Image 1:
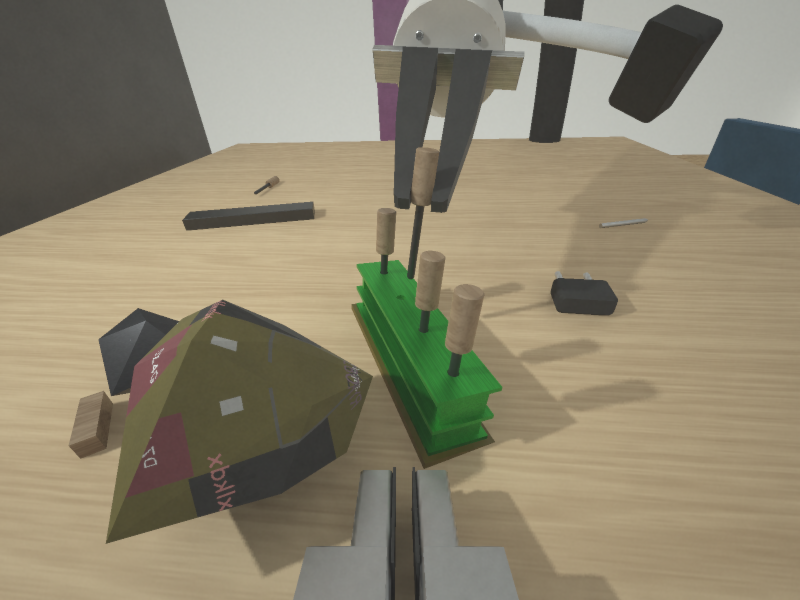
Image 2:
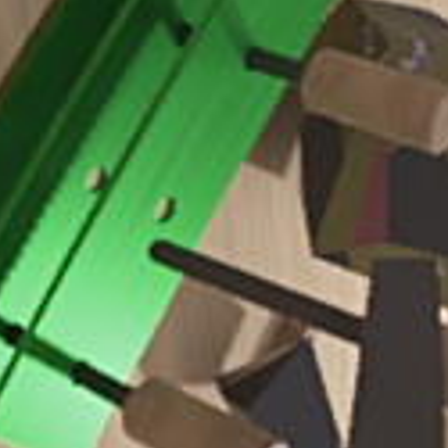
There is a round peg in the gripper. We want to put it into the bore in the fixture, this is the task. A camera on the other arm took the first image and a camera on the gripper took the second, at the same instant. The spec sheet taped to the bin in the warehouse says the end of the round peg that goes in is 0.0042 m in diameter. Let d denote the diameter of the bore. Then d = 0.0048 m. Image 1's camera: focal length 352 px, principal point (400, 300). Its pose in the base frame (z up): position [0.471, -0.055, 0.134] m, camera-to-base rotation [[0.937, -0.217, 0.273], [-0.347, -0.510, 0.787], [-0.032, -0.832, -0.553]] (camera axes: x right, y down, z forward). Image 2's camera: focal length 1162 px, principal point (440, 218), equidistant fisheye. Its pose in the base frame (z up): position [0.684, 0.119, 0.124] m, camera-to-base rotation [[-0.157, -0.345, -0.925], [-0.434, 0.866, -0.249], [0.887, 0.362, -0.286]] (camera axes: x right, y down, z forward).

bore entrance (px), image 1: (401, 297)
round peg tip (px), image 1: (410, 279)
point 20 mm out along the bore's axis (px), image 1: (404, 263)
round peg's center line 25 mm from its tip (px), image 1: (416, 235)
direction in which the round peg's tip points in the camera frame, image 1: [-0.10, 0.84, 0.53]
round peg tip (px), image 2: (150, 247)
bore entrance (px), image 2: (166, 210)
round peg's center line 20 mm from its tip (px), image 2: (254, 289)
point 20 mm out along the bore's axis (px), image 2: (265, 252)
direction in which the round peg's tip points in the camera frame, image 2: [-0.87, -0.29, 0.40]
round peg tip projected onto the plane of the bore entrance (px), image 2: (120, 233)
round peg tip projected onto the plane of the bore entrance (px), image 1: (409, 288)

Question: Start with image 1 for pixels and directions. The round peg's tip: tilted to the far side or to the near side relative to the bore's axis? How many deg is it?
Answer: 1° to the far side

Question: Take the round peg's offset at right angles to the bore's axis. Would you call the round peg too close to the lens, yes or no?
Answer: No

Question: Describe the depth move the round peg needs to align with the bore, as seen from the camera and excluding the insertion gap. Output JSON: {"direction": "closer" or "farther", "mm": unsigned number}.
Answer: {"direction": "closer", "mm": 10}

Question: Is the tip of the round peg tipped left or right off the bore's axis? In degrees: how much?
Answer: 2° left
